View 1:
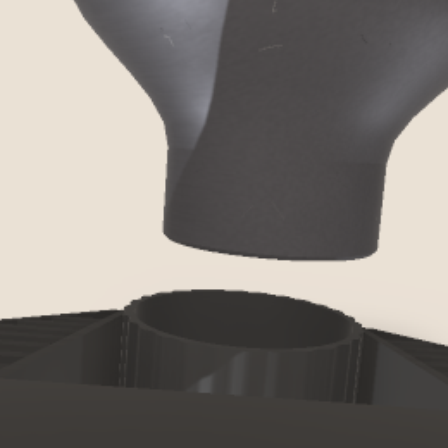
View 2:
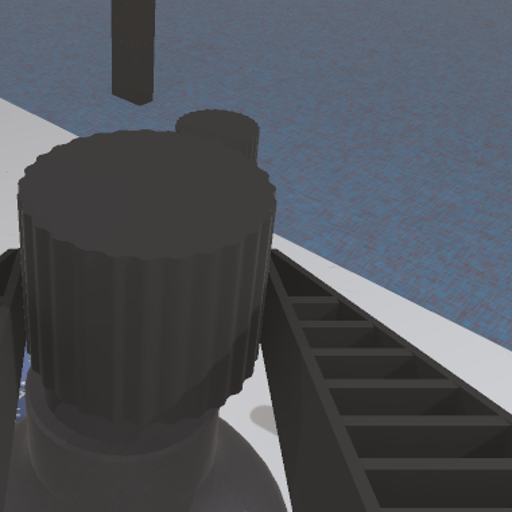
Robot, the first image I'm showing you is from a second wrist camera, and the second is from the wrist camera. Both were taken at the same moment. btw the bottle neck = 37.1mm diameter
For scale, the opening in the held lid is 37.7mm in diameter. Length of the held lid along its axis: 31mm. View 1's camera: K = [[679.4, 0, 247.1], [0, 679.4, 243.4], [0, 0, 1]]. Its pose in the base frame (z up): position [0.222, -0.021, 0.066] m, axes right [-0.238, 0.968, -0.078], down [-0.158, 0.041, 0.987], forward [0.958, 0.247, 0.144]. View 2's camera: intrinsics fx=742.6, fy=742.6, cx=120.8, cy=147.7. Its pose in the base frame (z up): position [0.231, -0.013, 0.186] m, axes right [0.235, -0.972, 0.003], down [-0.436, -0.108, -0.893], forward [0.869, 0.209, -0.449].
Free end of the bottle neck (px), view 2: (122, 379)
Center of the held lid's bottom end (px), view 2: (142, 335)
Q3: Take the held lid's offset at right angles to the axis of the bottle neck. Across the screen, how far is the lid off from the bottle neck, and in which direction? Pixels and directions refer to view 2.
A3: 3 mm to the right
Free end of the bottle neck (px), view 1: (269, 242)
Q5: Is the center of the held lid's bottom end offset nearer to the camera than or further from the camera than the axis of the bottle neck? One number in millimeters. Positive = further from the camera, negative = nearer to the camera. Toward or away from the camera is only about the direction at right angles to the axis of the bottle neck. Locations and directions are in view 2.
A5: -2
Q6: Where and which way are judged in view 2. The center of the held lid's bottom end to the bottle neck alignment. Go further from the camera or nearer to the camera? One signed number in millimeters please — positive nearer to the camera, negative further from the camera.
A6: -2
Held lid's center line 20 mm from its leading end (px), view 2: (144, 242)
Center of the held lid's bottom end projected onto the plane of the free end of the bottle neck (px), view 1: (249, 242)
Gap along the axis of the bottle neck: 13 mm
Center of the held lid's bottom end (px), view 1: (244, 315)
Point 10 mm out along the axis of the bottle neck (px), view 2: (122, 338)
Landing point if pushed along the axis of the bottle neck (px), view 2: (141, 388)
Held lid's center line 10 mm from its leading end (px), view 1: (239, 371)
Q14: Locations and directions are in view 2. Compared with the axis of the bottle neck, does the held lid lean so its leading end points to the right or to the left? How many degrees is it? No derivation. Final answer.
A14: Left, 0.4°
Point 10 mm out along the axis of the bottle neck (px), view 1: (264, 298)
